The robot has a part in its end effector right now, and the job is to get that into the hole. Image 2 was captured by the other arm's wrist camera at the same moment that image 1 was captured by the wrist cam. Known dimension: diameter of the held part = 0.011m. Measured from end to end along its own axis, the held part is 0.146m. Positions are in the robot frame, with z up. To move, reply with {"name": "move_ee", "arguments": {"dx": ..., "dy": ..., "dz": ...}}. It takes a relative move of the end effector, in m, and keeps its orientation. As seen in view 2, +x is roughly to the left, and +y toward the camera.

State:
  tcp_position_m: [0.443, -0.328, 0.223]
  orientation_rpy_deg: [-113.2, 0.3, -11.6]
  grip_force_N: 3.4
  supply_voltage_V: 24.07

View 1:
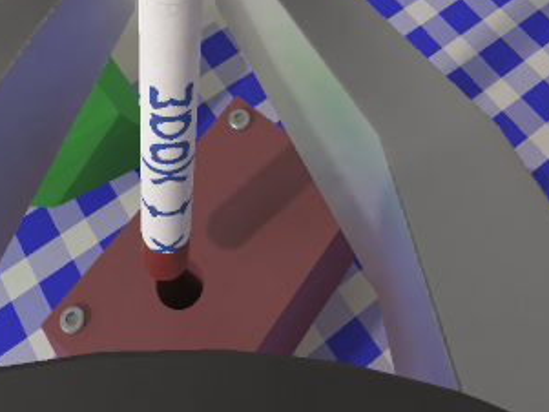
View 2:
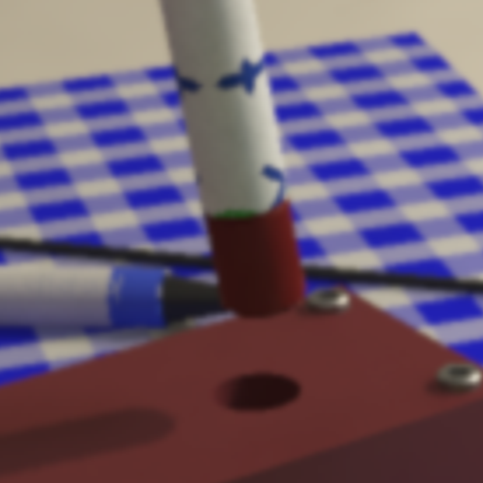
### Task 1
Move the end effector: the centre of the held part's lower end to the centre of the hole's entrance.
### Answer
{"name": "move_ee", "arguments": {"dx": 0.002, "dy": -0.002, "dz": -0.013}}

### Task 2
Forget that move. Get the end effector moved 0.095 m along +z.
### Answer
{"name": "move_ee", "arguments": {"dx": 0.000, "dy": 0.000, "dz": 0.095}}

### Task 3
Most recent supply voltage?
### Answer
24.07 V
